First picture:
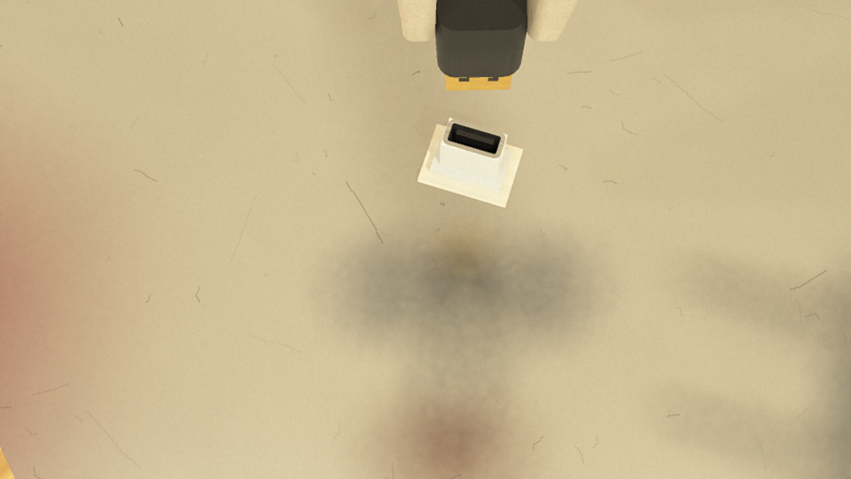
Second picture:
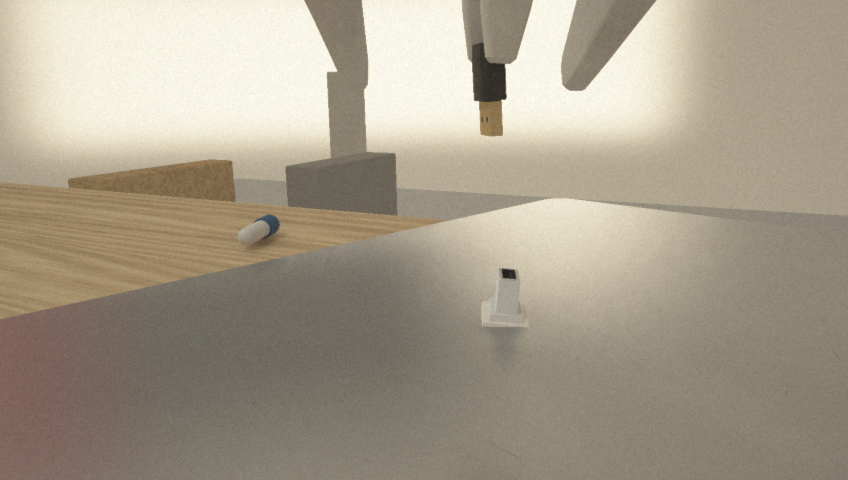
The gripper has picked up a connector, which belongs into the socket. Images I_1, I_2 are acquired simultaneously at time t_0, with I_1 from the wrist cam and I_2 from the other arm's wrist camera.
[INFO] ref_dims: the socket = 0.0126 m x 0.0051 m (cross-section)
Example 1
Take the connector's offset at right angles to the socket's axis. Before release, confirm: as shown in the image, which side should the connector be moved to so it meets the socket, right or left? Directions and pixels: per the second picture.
Right
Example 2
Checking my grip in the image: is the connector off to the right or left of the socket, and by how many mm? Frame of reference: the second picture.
Left, 11.3 mm
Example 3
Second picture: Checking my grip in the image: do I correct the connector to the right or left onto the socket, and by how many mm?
Right, 11.3 mm
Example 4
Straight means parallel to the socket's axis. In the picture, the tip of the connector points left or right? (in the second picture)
right
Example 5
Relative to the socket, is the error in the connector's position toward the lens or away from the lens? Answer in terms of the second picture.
Toward the lens
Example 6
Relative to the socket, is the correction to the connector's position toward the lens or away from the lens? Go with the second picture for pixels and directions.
Away from the lens
